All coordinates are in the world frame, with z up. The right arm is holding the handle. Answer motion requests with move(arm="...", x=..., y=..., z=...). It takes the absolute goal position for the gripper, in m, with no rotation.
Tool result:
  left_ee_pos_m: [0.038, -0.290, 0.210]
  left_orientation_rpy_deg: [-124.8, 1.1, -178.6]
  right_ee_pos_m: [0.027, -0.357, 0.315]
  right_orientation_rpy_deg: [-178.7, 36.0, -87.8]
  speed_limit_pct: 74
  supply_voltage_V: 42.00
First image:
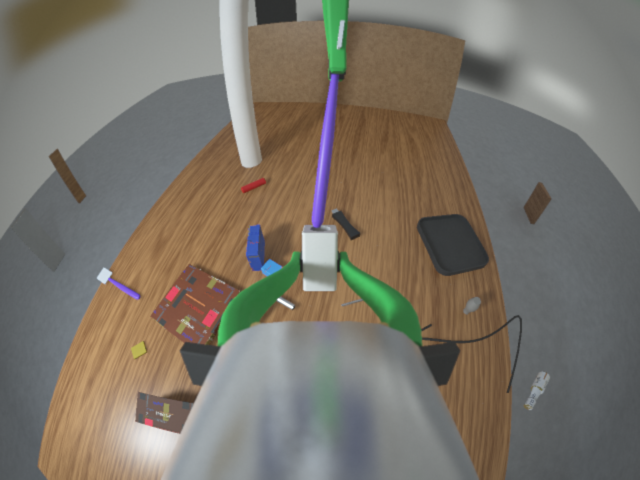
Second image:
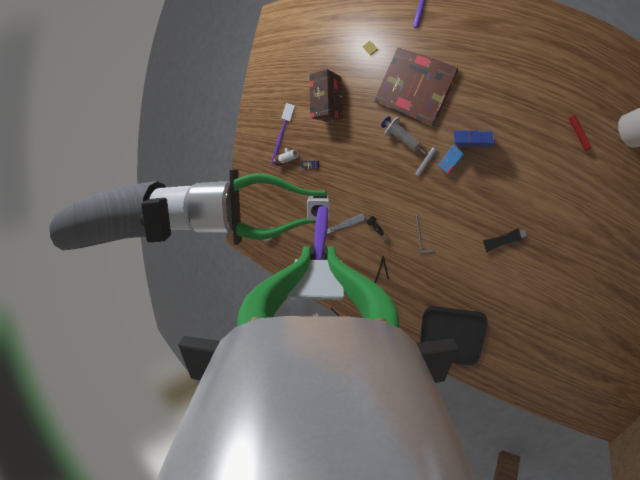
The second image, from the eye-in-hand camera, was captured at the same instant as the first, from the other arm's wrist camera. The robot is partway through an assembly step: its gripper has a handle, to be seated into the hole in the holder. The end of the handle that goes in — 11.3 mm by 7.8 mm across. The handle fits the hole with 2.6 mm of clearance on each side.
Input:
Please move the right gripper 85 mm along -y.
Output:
move(arm="right", x=0.027, y=-0.442, z=0.315)
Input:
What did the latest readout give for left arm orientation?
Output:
[-124.8, 1.1, -178.6]
